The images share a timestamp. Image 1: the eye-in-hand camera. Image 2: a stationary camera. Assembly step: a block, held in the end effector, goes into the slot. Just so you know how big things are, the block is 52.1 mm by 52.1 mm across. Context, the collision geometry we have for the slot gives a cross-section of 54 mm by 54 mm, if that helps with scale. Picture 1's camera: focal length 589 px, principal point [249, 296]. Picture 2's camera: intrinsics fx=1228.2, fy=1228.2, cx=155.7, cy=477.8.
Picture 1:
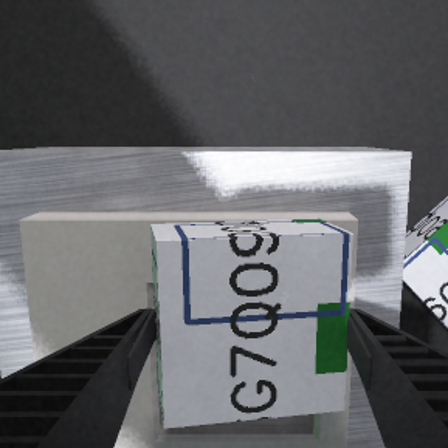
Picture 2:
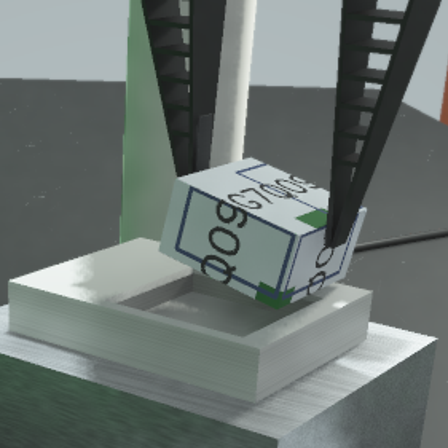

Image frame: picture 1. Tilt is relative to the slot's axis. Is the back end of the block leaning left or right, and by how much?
Right, 11.9°
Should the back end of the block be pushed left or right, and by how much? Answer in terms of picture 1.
Left, 11.9°
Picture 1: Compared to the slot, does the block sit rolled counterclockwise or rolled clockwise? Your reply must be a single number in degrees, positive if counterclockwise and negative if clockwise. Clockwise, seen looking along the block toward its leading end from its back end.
0.0
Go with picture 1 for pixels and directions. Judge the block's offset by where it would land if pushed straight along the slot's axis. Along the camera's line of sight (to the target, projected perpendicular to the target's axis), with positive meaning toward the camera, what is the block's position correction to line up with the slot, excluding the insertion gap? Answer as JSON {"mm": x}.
{"mm": -24.0}
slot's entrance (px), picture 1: [236, 365]
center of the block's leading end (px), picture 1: [238, 303]
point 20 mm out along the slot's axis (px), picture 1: [234, 390]
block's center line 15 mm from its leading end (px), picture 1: [247, 317]
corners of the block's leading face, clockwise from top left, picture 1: [150, 223], [319, 218], [314, 373], [157, 386]
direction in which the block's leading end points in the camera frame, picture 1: [-0.21, -0.26, 0.94]
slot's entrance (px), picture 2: [215, 299]
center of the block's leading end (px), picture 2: [253, 264]
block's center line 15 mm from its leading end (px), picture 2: [263, 227]
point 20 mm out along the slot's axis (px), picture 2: [219, 244]
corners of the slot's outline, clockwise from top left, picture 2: [111, 299], [193, 268], [317, 298], [241, 334]
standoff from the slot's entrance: 7.8 mm
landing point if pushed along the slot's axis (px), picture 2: [251, 285]
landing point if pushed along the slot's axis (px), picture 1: [238, 297]
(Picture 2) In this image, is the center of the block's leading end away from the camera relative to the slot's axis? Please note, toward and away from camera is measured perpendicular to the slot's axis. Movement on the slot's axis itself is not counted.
yes
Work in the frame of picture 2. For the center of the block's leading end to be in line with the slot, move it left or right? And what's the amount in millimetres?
12.7 mm left
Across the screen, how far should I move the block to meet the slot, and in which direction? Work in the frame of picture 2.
12.7 mm to the left
